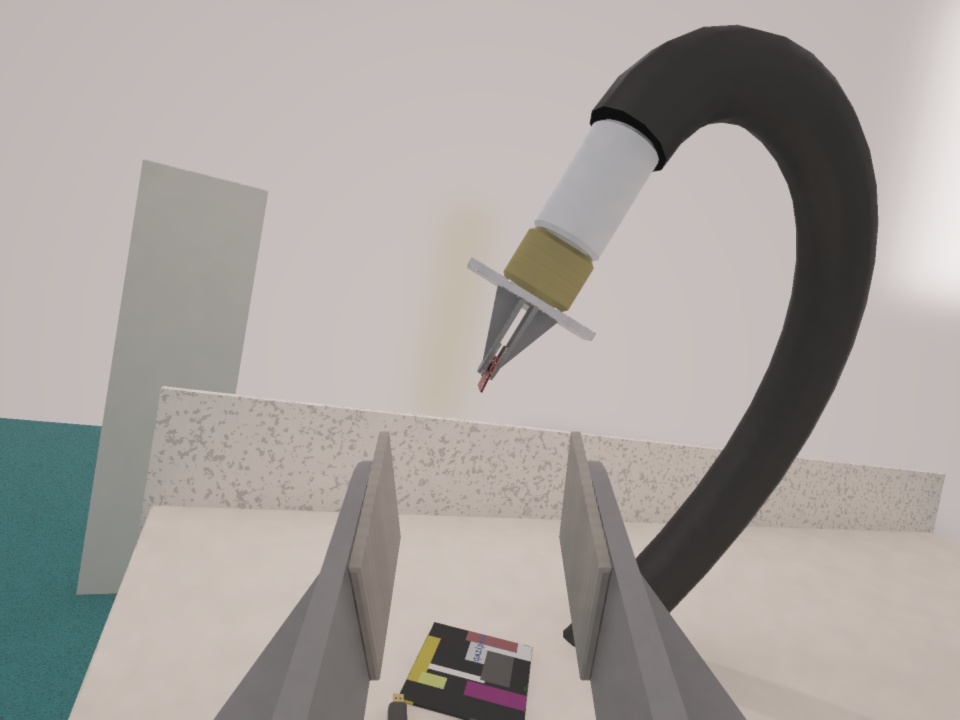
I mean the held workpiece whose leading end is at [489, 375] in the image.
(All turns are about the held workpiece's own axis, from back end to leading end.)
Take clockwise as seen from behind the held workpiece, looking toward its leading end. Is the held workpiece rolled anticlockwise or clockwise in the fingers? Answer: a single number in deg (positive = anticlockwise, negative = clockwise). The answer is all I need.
-5

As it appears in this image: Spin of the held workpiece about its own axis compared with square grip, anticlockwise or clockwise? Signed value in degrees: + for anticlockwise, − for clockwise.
5

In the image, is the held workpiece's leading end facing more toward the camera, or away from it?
toward

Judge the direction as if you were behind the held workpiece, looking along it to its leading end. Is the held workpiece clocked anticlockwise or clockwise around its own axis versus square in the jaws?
clockwise
